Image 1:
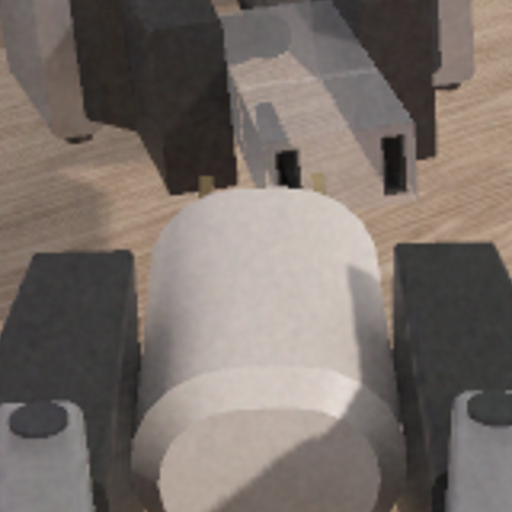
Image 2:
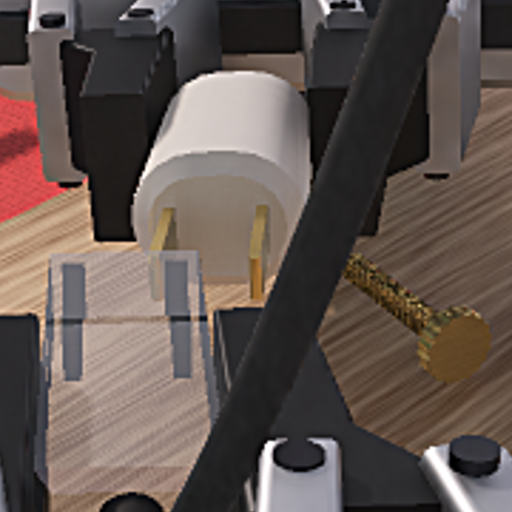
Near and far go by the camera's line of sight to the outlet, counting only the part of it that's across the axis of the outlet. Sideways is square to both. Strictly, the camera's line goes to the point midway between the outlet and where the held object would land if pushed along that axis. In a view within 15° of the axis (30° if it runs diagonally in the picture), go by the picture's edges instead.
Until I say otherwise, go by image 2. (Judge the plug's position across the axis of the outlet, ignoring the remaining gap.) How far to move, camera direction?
1.0 mm toward the camera.

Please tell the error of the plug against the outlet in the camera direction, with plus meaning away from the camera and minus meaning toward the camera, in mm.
+1.0 mm

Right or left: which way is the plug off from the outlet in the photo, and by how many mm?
Right, 10.0 mm

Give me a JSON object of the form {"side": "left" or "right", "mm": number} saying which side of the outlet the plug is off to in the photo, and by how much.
{"side": "right", "mm": 10.0}

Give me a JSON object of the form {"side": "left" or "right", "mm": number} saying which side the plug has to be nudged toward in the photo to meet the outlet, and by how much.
{"side": "left", "mm": 10.0}

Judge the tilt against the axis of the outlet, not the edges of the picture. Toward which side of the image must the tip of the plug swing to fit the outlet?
Right

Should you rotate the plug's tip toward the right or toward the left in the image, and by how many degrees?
Toward the right, 9°

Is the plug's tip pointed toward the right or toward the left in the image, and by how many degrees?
Toward the left, 9°
